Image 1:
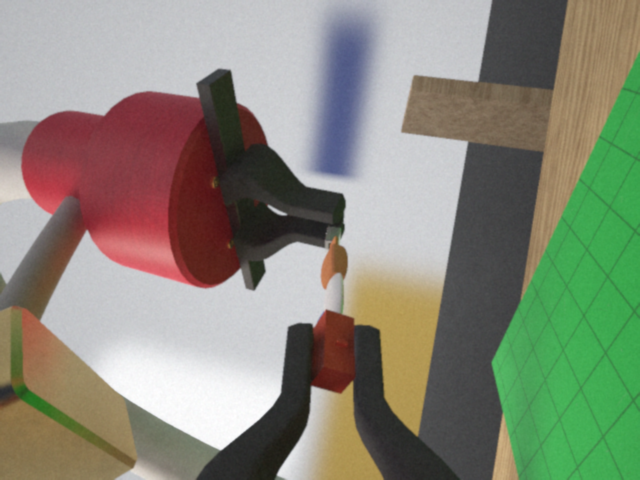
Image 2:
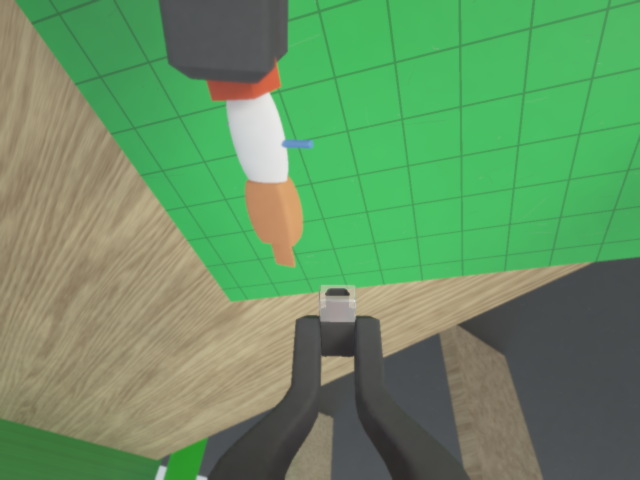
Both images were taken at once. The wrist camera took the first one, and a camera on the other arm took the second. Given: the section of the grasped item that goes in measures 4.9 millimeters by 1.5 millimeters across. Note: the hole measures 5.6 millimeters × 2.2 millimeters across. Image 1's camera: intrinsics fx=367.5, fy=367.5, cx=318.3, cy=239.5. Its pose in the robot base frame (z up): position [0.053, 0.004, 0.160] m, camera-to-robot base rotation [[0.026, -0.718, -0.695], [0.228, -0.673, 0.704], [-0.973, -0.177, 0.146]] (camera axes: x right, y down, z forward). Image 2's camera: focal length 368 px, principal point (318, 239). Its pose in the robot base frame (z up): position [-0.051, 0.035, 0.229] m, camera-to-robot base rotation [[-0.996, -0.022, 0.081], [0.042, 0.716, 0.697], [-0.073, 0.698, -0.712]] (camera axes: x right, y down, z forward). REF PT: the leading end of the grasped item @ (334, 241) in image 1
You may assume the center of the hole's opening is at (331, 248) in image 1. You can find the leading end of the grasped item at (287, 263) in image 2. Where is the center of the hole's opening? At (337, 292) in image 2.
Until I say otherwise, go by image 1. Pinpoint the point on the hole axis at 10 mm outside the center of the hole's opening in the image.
(328, 267)

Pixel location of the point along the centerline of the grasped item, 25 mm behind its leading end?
(333, 292)

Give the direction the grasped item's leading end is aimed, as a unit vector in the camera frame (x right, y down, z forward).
[0.04, -0.61, 0.79]

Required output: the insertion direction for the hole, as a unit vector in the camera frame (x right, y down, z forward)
[0.16, -0.68, 0.71]

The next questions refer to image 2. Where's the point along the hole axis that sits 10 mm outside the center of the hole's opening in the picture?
(337, 260)

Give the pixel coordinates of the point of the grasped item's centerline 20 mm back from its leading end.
(267, 182)

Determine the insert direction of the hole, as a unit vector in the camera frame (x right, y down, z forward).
[0.04, 0.77, 0.64]

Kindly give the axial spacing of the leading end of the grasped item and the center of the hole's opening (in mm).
7.4

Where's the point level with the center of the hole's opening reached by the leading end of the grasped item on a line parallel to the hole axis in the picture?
(289, 286)

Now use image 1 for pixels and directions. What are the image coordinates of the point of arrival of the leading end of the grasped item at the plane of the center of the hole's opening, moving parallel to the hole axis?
(337, 227)

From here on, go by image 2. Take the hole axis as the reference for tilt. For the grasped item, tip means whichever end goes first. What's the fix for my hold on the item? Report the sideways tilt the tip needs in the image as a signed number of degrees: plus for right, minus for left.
-6°

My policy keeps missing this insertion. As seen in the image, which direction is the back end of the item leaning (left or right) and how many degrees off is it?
Left, 6 degrees

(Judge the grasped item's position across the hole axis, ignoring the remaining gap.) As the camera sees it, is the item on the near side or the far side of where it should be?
the far side

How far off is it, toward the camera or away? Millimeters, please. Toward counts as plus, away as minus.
-2.9 mm

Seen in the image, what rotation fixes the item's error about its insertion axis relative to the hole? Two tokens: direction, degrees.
anticlockwise 23

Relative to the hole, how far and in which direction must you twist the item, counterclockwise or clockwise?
Twist it 23° counterclockwise.

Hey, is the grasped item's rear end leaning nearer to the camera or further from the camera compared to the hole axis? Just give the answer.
Further

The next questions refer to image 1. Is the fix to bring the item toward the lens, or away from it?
Away from the lens, 11.4 mm.

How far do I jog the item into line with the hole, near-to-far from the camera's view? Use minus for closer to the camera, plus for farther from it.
+11.4 mm

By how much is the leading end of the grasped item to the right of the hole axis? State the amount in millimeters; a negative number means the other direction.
0.5

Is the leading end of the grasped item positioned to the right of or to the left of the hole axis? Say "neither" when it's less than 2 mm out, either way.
neither
